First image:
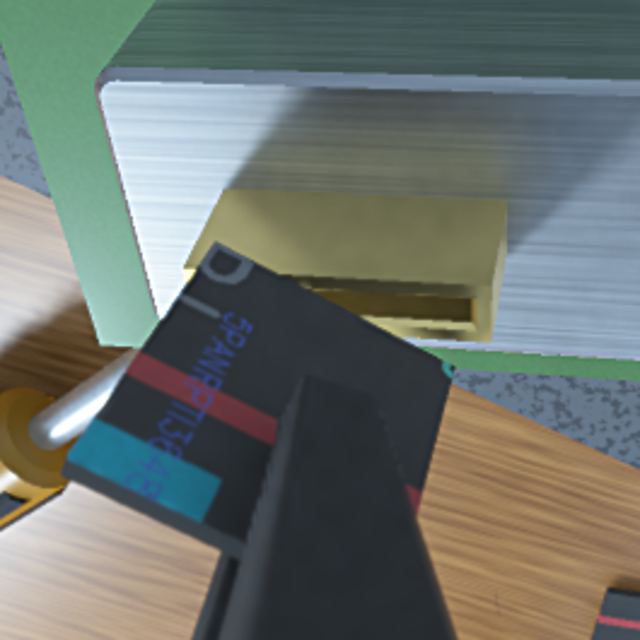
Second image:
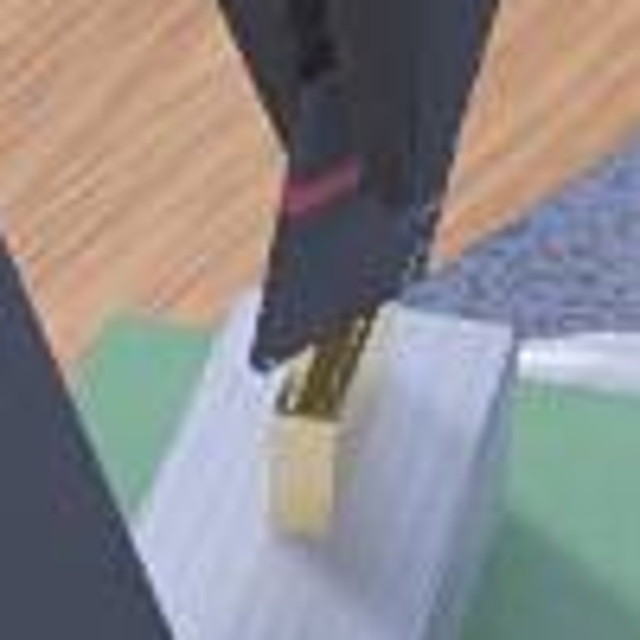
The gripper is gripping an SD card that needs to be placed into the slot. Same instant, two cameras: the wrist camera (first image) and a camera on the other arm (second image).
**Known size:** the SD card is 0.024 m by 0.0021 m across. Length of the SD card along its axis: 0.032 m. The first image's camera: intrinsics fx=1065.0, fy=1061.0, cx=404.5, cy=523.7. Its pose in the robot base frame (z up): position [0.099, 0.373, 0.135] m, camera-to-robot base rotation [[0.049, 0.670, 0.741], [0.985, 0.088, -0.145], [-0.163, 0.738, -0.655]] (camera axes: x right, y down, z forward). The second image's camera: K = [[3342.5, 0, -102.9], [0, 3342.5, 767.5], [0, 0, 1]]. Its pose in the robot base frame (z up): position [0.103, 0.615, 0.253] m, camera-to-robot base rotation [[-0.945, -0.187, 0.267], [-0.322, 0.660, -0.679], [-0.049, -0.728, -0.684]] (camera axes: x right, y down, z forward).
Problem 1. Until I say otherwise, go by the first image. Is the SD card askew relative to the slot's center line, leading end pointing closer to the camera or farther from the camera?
farther

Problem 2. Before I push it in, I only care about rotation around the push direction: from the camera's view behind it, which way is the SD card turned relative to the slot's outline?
Clockwise

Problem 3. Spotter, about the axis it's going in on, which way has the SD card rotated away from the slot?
Clockwise

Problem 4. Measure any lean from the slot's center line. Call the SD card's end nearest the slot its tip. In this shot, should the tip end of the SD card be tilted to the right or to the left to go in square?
It should be tilted to the left.

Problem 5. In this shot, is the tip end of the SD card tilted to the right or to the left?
It's tilted to the right.

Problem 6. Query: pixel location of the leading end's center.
(333, 312)

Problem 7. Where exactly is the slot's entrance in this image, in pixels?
(337, 306)

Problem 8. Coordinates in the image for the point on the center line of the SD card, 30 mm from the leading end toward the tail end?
(237, 526)

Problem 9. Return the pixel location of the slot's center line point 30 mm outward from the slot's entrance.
(252, 555)

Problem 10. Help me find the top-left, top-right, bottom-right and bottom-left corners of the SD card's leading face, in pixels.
(215, 239), (455, 365), (445, 381), (208, 258)

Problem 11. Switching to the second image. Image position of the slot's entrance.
(337, 333)

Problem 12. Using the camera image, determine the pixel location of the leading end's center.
(337, 324)

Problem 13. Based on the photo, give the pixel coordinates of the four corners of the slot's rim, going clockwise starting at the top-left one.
(352, 261), (378, 265), (320, 409), (293, 405)

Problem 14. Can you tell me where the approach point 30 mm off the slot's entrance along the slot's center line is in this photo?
(350, 65)

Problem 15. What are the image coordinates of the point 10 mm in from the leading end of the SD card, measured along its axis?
(355, 241)

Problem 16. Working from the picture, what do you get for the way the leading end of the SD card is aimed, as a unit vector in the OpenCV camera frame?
[-0.08, 0.70, 0.71]

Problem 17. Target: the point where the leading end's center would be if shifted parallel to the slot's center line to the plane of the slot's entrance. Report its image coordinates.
(337, 333)

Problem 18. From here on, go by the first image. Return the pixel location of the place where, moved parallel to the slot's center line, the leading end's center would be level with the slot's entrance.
(336, 306)

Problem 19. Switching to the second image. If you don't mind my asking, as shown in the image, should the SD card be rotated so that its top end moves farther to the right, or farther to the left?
Its top end should move 7° farther to the left.
